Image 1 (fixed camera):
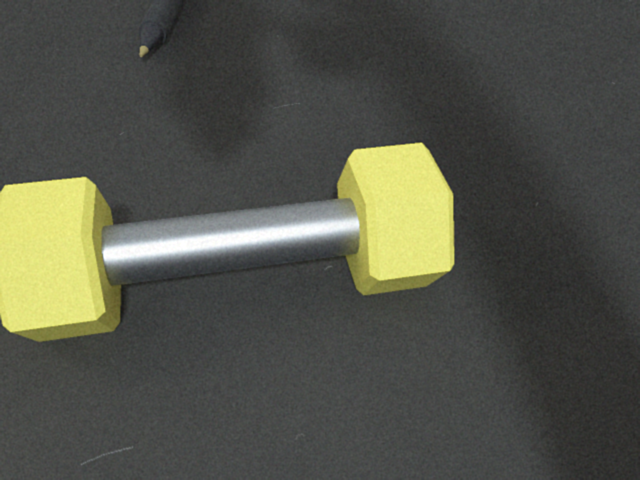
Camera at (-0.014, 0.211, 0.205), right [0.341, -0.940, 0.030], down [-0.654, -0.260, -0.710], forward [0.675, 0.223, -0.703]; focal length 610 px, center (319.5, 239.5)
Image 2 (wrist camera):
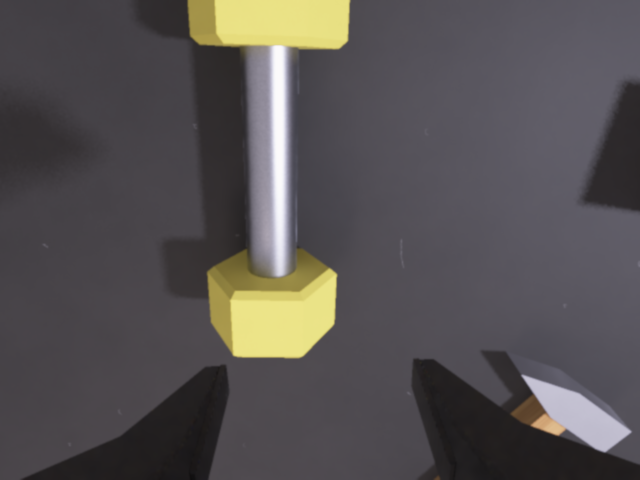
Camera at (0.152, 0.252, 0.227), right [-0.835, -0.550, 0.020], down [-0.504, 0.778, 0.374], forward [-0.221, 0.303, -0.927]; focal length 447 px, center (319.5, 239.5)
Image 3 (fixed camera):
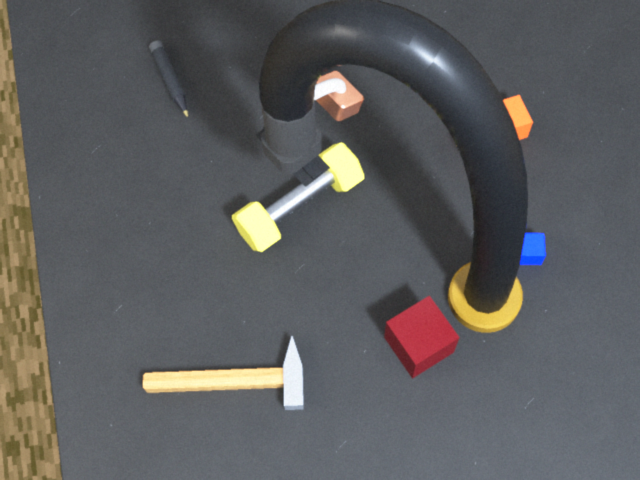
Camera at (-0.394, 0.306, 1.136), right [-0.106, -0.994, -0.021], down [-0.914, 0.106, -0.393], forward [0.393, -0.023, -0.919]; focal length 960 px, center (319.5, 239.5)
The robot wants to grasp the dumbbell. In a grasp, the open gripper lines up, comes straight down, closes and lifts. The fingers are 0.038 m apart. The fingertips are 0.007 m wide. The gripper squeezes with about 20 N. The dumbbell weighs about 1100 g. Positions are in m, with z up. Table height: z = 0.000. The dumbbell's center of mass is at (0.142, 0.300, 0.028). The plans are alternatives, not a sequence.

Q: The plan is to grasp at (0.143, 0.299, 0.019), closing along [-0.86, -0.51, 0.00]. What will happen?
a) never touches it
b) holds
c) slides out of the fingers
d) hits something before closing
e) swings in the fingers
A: b

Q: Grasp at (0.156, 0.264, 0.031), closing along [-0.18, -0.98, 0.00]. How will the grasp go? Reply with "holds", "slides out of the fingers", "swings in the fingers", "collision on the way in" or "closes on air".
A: collision on the way in
